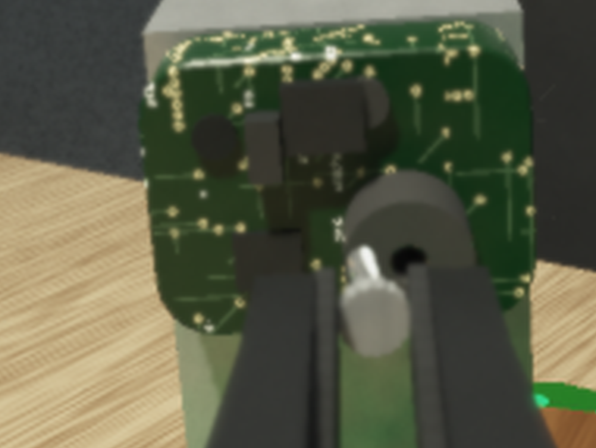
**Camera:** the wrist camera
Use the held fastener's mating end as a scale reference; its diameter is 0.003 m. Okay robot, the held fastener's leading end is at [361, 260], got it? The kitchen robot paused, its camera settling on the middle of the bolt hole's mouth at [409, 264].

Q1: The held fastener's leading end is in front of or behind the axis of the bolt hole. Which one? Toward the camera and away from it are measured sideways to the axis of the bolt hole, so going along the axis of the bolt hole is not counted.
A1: in front
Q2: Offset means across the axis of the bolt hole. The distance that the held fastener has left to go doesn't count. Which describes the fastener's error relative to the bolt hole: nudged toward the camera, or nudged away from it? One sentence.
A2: It's nudged toward the camera.
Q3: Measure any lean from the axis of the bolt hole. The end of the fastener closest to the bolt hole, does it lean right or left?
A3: It leans left.
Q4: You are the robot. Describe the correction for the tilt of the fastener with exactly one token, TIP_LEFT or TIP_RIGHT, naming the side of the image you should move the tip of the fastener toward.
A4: TIP_RIGHT
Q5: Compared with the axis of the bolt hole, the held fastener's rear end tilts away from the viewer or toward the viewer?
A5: toward
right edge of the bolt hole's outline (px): [427, 263]
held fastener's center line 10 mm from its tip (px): [368, 292]
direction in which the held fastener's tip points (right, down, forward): [-0.09, -0.25, 0.96]
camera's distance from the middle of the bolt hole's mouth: 18.6 cm
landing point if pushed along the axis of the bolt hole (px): [360, 204]
